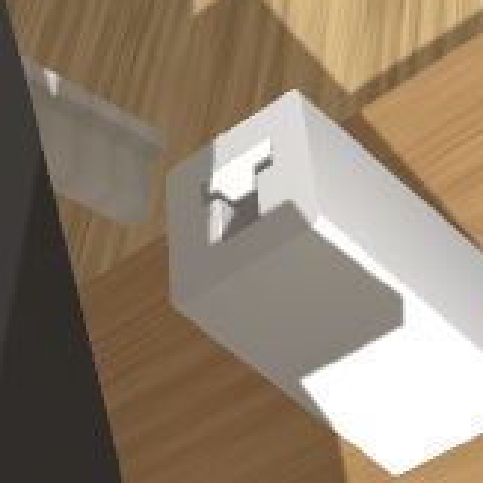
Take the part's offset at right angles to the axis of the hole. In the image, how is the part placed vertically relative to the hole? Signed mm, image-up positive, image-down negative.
-5.0 mm

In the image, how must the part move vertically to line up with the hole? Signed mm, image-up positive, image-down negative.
+5.0 mm

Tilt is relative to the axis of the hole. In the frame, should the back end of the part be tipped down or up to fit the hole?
up

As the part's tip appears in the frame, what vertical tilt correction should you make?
Tip tilted down

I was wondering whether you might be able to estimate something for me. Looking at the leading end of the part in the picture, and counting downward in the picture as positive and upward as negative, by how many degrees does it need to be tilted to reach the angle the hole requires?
+9°
